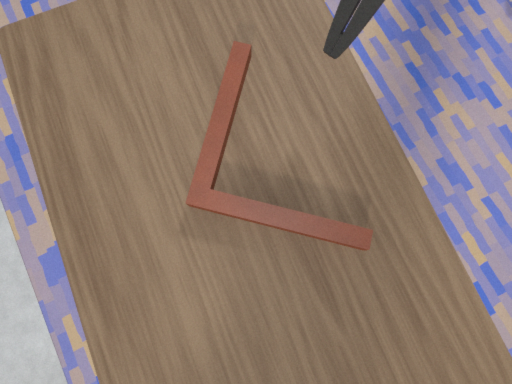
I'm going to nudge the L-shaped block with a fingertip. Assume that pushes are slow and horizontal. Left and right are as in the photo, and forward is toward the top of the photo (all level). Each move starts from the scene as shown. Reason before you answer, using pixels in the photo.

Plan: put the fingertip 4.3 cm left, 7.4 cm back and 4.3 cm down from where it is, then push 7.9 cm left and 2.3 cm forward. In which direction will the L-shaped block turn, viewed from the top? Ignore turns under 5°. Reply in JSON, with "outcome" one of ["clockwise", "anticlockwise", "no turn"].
Center of mass: [251, 167]
Path: [275, 157] to [188, 132]
Looking along the push, its line passes 1.5 cm right of the center of mass.
Pushing on the right turns it counterclockwise.
Answer: {"outcome": "anticlockwise"}

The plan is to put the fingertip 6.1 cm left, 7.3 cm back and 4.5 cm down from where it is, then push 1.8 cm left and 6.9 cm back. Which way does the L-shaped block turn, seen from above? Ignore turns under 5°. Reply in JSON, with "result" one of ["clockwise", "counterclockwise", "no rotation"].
Center of mass: [251, 167]
Path: [255, 157] to [234, 234]
Looking along the push, its line passes 0.1 cm left of the center of mass.
That leaves almost no lever to turn it.
Answer: {"result": "no rotation"}

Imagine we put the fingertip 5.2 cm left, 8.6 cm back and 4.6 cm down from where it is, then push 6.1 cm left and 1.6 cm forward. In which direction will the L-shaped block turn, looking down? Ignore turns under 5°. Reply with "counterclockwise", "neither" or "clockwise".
Center of mass: [251, 167]
Path: [266, 170] to [198, 154]
Looking along the push, its line passes 0.1 cm right of the center of mass.
That leaves almost no lever to turn it.
Answer: neither
